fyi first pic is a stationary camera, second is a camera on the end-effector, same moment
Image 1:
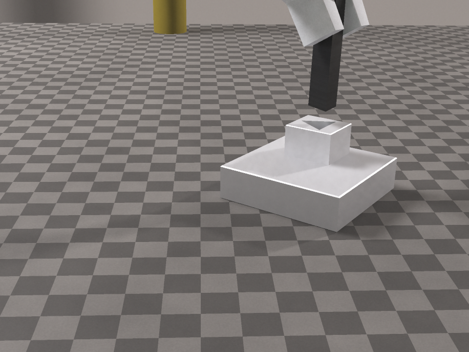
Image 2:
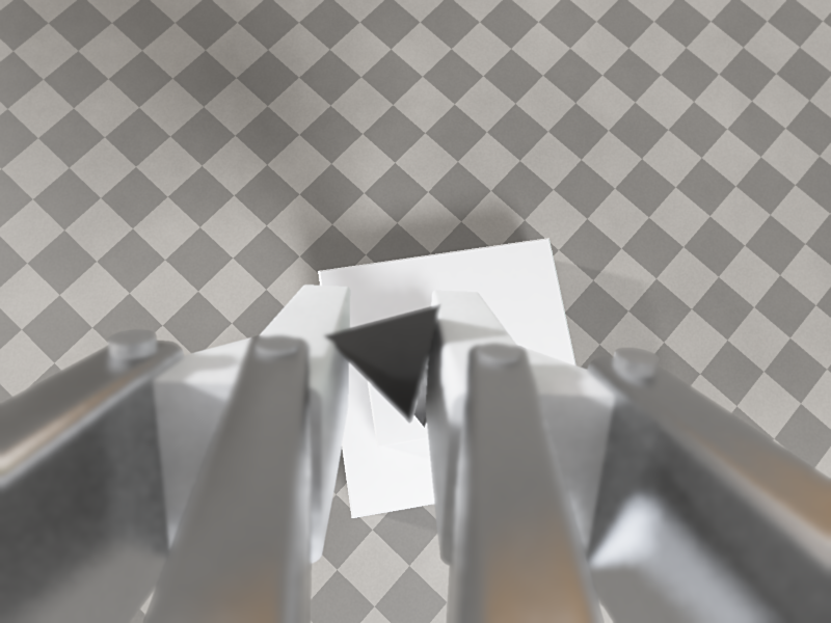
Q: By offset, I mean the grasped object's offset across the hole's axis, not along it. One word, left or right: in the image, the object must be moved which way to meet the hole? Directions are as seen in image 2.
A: right

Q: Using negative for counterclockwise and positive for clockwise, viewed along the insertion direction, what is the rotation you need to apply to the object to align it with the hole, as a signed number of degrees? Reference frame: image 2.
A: +6°

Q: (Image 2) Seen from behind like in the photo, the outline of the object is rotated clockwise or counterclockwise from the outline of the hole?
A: counterclockwise

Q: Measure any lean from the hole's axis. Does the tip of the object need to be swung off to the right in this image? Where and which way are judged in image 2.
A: No.
